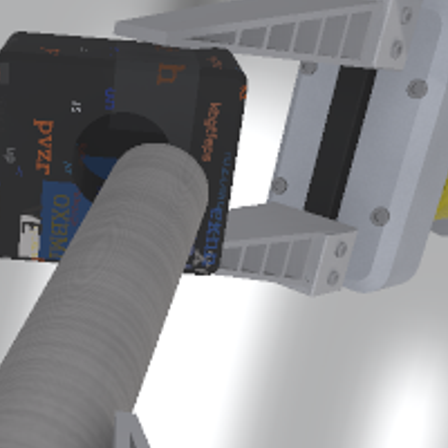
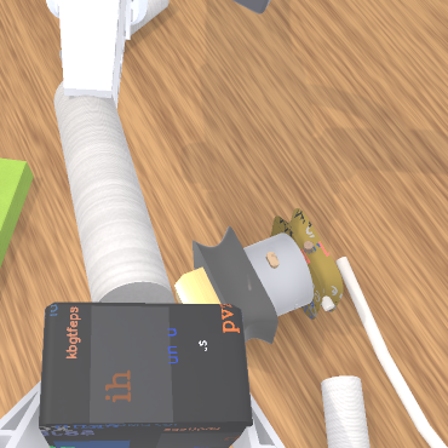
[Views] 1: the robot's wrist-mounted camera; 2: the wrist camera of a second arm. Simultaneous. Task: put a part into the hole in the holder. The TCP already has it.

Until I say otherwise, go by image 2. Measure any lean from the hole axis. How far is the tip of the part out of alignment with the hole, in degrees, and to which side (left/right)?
10 degrees, right

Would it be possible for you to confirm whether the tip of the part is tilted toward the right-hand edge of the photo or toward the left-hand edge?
It is tilted toward the right-hand edge.

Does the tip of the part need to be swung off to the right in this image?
No.

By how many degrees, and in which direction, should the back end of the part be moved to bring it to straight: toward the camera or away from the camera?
12°, toward the camera

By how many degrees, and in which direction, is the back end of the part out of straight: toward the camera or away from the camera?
12°, away from the camera

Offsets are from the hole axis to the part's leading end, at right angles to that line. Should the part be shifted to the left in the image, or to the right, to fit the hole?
It should be shifted to the right.

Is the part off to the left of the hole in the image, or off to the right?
It's off to the left.

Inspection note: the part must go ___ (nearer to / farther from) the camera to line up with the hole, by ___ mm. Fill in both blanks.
Farther from, 7.2 mm
